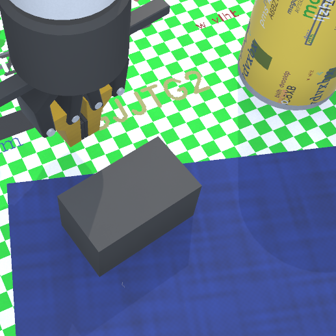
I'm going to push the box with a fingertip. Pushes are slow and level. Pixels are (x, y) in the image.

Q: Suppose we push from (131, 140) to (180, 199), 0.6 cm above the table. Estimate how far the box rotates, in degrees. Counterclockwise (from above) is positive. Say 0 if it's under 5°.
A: -44
